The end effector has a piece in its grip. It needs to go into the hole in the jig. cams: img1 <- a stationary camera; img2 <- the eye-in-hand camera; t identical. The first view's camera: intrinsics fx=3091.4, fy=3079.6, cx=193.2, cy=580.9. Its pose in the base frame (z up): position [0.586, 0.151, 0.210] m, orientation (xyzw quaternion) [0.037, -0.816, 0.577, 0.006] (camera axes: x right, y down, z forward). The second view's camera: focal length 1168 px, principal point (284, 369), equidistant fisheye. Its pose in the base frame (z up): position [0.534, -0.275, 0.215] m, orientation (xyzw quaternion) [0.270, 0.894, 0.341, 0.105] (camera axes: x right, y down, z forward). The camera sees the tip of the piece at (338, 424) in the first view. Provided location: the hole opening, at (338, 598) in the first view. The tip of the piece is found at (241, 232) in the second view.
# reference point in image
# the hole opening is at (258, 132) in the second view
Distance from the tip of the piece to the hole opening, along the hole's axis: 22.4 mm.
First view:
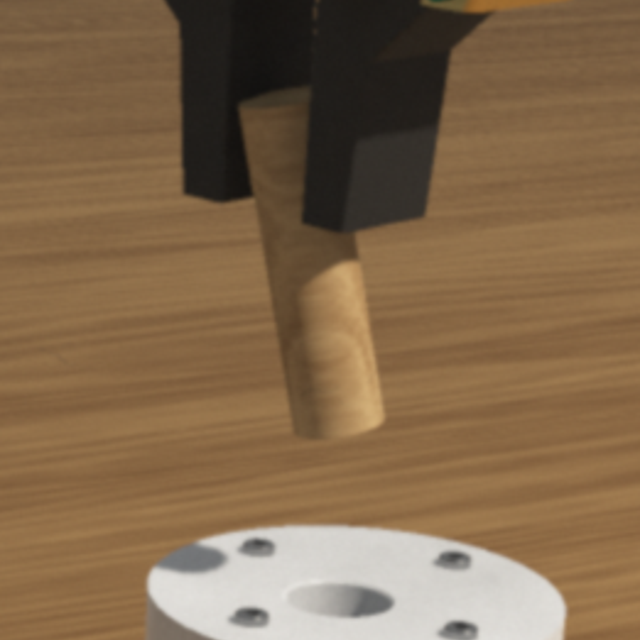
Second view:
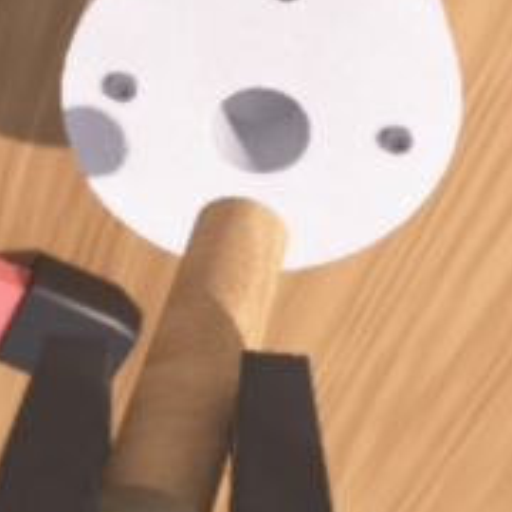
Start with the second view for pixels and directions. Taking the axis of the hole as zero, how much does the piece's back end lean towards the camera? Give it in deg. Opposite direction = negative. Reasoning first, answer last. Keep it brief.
Leading end at (241, 232)
30 mm back along its center line: (177, 431)
If it were straight, that would be at (231, 411)
The difference has a component of 28.1 px farther from the camera
At about 7.26 px/mm, that's 28.1 / 7.26 = 3.9 mm
Its back end leans asin(3.9 / 30) = 7° that way, so its leading end points closer to the camera
Answer: -7

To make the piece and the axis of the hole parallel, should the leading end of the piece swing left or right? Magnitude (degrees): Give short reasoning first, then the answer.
Leading end at (241, 232)
30 mm back along its center line: (177, 431)
If it were straight, that would be at (231, 411)
The difference has a component of 54.2 px left
At about 10.16 px/mm, that's 54.2 / 10.16 = 5.3 mm
Its back end leans asin(5.3 / 30) = 10° that way, so its leading end points right
Answer: 10° left

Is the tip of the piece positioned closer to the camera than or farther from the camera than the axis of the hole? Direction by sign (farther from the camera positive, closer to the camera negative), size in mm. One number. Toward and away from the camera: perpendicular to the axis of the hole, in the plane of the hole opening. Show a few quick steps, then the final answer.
The second view: leading end at (241, 232), hole at (258, 132)
The first view: leading end at (338, 424), hole at (338, 598)
Let g be the gap along the axis, d the offset away from the second view's camera, and s the offset to the right in the second view
s ≈ -1.5 mm
In the second view it looks 11.7 mm out along the axis: 0.5 g + 0.86 d + 0.01 s = 11.7
In the first view it looks 21.3 mm out along the axis: 0.94 g - 0.27 d - 0.2 s = 21.3
Solving: g = 22.5 mm, d = 0.5 mm
Answer: 0.5

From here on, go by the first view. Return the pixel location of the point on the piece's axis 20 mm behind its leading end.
(313, 267)

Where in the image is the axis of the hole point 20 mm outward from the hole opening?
(349, 445)

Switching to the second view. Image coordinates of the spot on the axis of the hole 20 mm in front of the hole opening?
(254, 217)

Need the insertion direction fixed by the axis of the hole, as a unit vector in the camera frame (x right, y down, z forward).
[0.00, -0.67, 0.75]

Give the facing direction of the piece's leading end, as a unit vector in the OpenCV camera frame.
[0.19, -0.74, 0.65]

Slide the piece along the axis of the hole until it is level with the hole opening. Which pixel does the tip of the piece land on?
(247, 135)

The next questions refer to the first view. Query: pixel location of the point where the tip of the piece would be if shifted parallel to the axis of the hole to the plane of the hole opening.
(326, 596)
